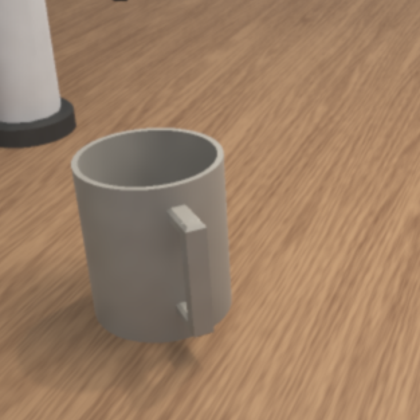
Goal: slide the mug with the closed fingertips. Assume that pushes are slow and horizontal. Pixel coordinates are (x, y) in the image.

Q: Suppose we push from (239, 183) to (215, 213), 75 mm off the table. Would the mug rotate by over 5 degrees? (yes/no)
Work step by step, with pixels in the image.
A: In the image, it goes mostly down.
The center of mass is at (160, 248). Projected to the push's height, it's at (155, 201).
The push's line passes right of the center of mass.
Pushing down, right of the center of mass, turns it clockwise.
Answer: yes
